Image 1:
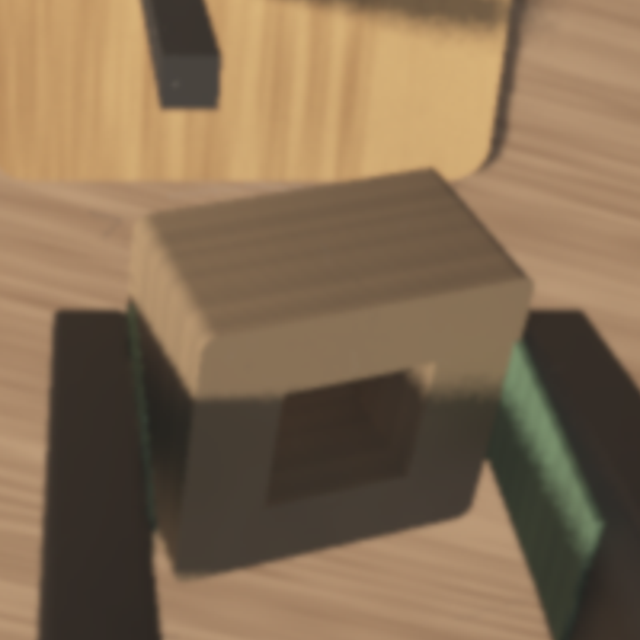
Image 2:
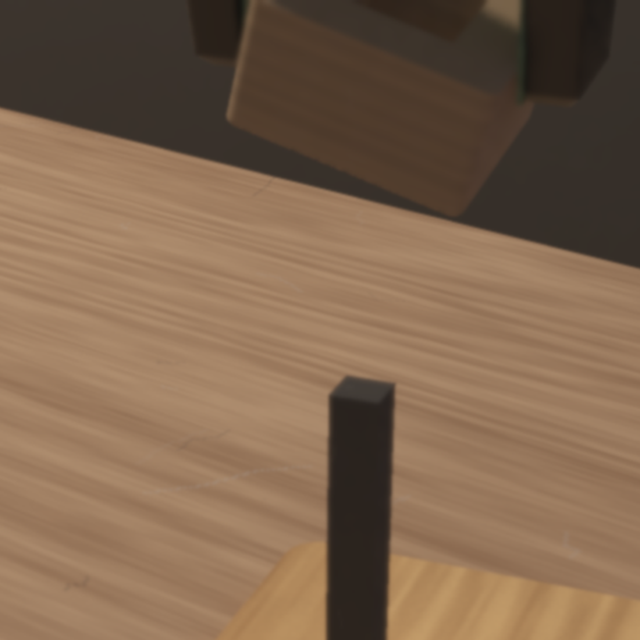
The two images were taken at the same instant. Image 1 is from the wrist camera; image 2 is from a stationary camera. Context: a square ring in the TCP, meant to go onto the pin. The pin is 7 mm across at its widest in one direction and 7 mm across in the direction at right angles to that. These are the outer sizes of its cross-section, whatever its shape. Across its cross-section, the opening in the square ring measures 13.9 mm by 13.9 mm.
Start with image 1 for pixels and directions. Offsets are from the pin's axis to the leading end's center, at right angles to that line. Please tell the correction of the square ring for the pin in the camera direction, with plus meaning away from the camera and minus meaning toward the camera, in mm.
-7 mm
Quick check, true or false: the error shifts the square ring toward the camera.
False
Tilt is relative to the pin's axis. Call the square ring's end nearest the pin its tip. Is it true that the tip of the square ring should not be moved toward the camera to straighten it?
Yes
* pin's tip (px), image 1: (191, 83)
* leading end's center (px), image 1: (271, 312)
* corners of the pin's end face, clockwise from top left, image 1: (162, 55), (222, 55), (219, 110), (160, 110)
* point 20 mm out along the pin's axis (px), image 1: (210, 162)
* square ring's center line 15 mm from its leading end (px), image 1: (343, 428)
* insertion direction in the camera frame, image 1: [0.00, -0.42, 0.91]
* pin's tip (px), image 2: (362, 388)
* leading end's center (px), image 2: (383, 117)
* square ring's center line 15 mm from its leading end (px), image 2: (414, 5)
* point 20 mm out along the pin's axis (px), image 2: (365, 245)
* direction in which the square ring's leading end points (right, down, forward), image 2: [-0.24, 0.72, 0.65]
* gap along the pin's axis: 0.039 m
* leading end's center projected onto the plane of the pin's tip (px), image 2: (376, 411)
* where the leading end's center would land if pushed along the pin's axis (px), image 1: (222, 130)
